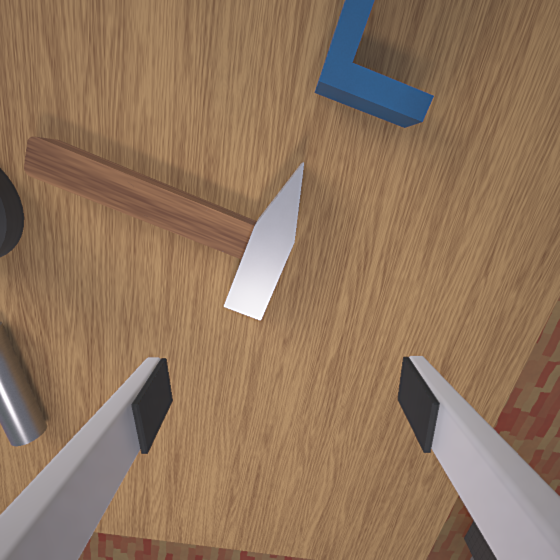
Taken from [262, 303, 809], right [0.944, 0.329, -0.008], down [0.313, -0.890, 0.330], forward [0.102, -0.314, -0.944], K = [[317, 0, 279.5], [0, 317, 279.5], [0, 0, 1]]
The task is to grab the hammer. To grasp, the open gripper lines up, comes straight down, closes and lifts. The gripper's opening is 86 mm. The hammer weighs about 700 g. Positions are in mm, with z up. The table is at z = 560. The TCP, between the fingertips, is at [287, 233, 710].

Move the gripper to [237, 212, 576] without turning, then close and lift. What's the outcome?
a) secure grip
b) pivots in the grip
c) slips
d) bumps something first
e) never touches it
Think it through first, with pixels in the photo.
Open fingertips: [158, 276] and [268, 275]
Their height above the table: 16 mm
Way in: a finger hits the hammer at [269, 269].
Answer: d

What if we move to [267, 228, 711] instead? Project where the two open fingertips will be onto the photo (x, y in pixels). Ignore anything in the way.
[112, 378] and [344, 376]
